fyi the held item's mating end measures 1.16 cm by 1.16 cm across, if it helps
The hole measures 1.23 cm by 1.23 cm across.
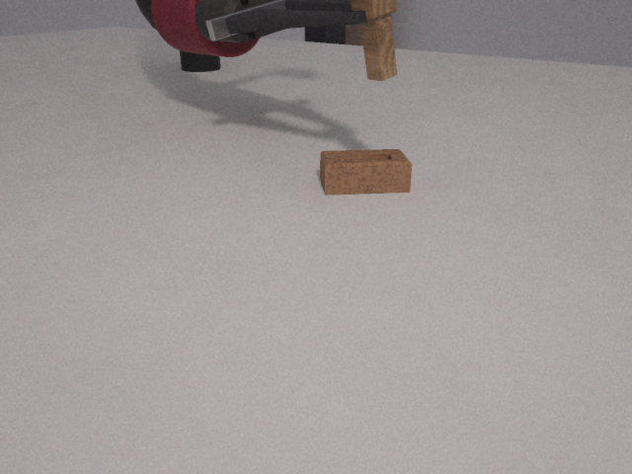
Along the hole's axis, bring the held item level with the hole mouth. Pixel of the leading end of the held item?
[378, 153]
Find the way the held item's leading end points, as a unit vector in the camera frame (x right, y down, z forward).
[0.18, 0.85, 0.49]
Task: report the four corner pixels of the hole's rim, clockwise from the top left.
[367, 153], [388, 152], [393, 159], [371, 159]
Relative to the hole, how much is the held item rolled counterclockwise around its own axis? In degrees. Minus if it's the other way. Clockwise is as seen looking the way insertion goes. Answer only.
32.5
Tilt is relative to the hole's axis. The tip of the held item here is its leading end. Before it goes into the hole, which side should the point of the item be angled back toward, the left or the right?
It should be angled back toward the left.
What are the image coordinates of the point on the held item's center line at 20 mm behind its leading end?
[377, 39]
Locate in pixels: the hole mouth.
[380, 156]
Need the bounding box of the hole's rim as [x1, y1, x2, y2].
[367, 152, 393, 159]
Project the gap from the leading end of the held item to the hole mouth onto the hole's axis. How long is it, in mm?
43 mm
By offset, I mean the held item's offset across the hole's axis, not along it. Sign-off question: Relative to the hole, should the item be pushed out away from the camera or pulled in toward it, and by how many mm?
In toward the camera, 6 mm
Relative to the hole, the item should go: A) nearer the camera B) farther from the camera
A
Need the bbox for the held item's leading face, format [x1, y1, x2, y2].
[367, 73, 397, 81]
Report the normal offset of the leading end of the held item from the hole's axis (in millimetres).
6
